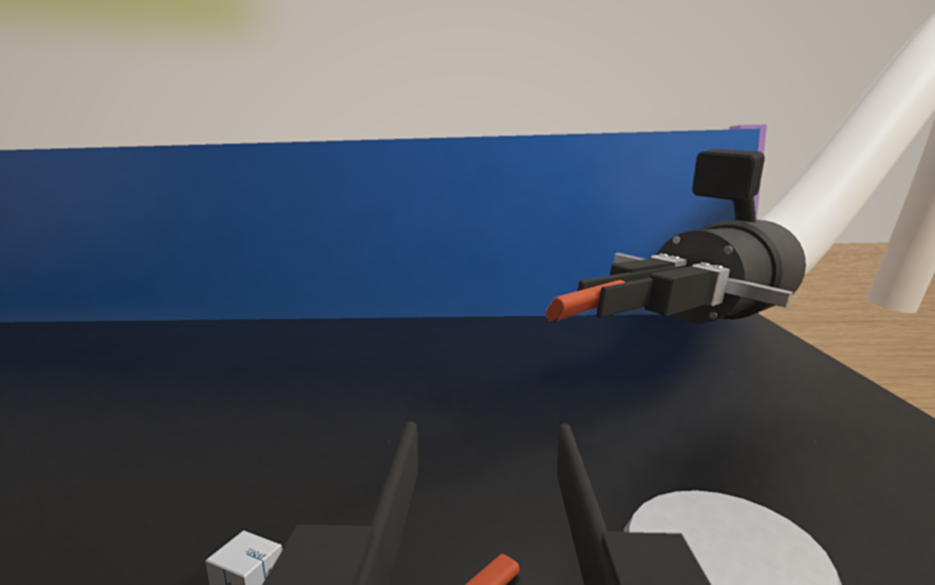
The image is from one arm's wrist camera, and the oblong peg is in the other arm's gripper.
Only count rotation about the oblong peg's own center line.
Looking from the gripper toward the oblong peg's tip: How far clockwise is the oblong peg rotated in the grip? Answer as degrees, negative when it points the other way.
-27
